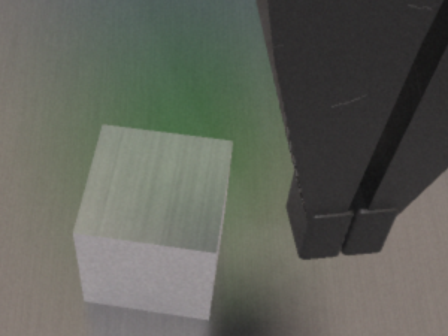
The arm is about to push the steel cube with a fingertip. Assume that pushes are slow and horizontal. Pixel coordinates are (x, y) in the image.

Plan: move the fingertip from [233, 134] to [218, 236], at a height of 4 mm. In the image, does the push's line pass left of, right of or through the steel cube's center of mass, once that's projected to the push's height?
Right of it

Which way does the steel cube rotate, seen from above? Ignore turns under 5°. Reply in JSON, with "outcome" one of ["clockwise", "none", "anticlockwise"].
{"outcome": "clockwise"}
